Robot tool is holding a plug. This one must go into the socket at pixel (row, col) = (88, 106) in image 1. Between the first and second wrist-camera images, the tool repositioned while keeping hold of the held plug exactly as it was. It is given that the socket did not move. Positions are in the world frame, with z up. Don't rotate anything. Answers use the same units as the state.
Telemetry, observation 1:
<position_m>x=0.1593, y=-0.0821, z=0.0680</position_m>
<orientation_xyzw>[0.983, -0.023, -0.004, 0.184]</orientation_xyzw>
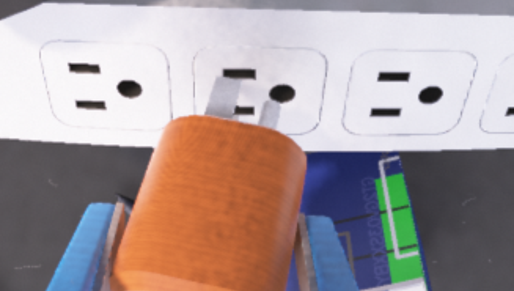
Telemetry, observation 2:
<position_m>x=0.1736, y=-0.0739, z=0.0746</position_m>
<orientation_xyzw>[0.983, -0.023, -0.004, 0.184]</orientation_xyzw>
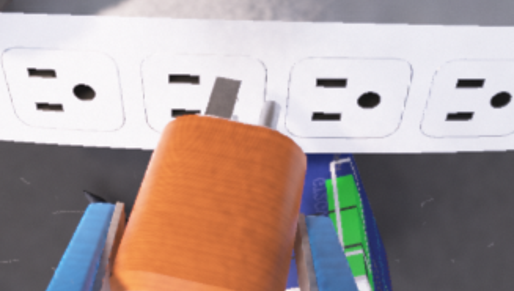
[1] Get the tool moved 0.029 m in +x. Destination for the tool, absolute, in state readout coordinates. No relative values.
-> x=0.2026, y=-0.0739, z=0.0746
